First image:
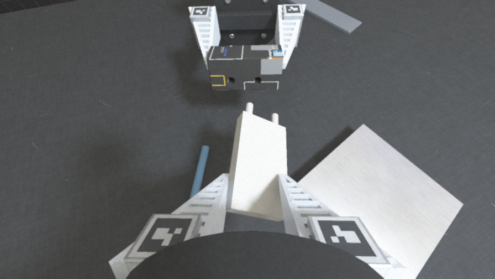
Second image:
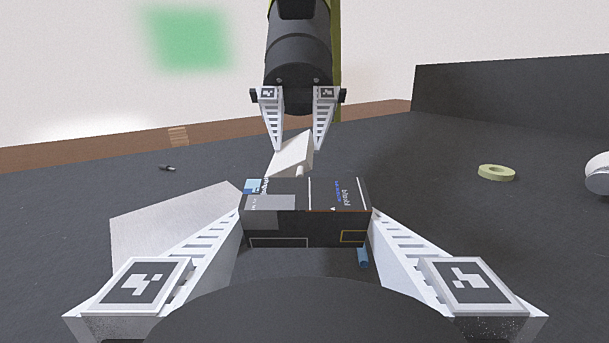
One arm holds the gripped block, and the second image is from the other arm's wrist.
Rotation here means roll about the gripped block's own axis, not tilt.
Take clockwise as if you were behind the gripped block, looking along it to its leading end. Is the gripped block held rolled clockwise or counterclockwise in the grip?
Clockwise

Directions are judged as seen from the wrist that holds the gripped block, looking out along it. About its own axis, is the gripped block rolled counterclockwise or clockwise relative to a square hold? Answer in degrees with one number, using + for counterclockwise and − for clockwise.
-28
